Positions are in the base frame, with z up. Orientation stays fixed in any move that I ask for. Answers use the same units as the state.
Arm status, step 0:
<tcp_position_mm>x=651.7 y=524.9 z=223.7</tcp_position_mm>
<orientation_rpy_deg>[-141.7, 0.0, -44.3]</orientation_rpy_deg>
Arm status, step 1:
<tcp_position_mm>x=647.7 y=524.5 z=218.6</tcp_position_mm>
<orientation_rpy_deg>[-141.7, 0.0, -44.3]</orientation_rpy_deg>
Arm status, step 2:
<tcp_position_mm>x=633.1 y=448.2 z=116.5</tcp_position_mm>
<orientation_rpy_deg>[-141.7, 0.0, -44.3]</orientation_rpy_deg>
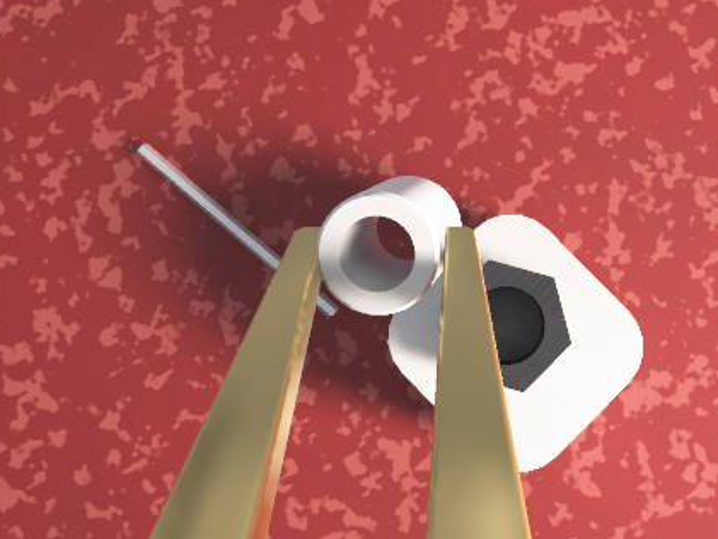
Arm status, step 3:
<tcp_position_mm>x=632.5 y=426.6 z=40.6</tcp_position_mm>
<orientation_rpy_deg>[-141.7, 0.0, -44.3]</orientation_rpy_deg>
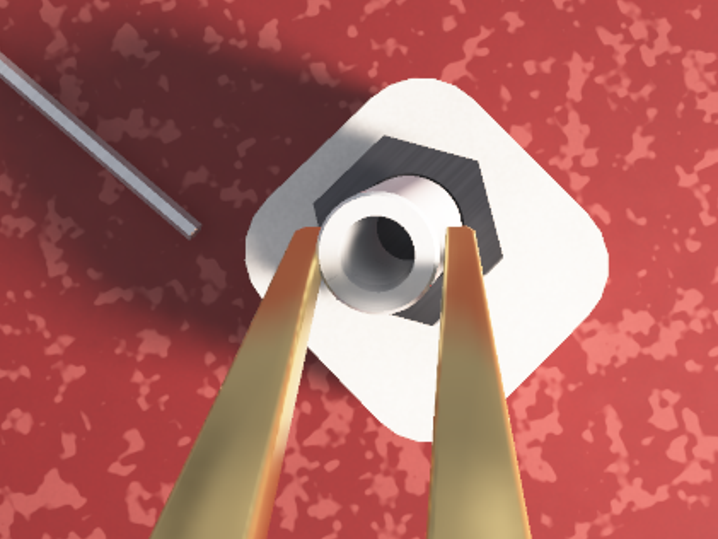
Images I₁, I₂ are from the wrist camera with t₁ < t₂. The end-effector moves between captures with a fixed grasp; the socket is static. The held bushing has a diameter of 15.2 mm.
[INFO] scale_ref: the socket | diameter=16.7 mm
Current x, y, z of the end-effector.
x=632.5 y=426.6 z=40.6
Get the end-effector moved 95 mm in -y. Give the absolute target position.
x=632.5 y=331.6 z=40.6
